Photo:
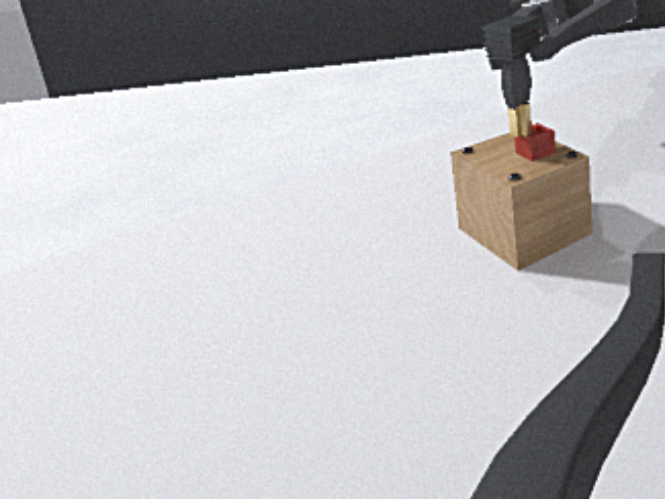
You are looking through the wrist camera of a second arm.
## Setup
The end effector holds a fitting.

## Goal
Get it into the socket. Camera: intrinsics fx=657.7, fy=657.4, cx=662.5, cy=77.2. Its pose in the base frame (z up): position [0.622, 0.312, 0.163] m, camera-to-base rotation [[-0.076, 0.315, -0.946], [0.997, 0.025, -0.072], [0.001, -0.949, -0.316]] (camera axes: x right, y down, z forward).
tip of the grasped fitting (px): [520, 133]
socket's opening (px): [534, 130]
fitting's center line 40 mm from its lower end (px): [513, 44]
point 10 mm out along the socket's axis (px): [532, 108]
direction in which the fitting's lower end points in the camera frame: [0.01, 0.95, 0.32]
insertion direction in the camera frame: [0.00, 0.95, 0.32]
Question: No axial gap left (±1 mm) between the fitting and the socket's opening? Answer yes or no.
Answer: yes
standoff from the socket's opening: 0.2 mm
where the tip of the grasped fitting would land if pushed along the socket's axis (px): [520, 133]
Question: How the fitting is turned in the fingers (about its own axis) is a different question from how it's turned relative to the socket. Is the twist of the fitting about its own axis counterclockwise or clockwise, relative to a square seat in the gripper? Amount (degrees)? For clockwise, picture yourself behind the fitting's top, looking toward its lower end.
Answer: Unclear from this view: probably between 49 degrees clockwise and 6 degrees clockwise. I'd look again from closer, or from another side.
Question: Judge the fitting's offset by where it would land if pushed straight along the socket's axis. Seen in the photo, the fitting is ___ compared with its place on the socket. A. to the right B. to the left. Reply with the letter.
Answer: B
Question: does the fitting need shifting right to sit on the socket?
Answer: yes
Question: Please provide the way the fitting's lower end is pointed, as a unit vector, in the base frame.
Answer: [0.00, 0.01, -1.00]
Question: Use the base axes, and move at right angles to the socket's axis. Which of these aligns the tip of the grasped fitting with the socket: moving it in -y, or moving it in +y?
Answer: +y
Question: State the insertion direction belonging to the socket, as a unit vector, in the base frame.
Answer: [0.00, 0.00, -1.00]
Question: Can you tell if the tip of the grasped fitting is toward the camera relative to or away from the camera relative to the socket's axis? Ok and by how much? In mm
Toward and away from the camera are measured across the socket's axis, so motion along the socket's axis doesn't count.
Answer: Hard to tell from this view: somewhere between 5.0 mm toward and 5.0 mm away. I'd look again from closer, or from another side.
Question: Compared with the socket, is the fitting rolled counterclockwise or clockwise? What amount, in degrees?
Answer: Unclear from this view: somewhere between 16 degrees clockwise and 27 degrees counterclockwise. I'd look again from closer, or from another side.
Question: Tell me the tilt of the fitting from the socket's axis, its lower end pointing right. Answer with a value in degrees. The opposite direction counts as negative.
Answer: 0
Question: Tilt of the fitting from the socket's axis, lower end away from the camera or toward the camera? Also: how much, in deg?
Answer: 0 degrees
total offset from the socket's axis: 6.4 mm
